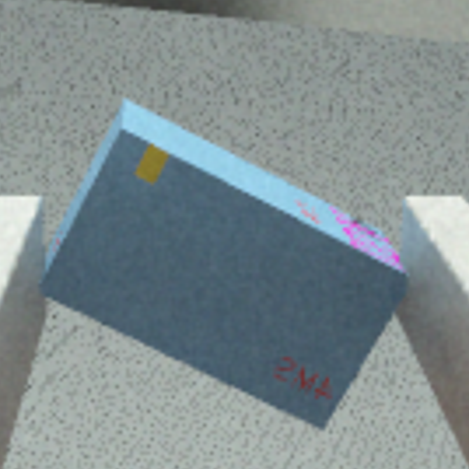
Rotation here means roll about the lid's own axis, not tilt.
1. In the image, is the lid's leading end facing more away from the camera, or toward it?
Away

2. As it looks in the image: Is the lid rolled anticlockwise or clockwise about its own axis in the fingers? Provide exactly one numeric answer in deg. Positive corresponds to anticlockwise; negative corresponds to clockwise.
-27.8

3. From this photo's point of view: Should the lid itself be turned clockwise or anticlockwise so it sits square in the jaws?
Anticlockwise

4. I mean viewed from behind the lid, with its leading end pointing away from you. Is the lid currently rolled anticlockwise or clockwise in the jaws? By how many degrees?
27.8° clockwise
